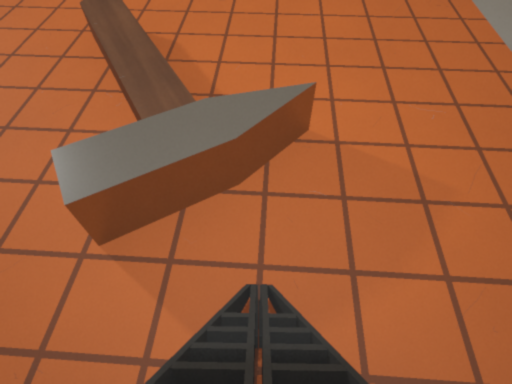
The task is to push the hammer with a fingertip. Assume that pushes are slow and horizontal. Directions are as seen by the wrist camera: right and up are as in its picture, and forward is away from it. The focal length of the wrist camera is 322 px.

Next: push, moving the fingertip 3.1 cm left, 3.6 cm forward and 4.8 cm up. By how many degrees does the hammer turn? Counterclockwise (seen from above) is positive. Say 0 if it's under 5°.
0
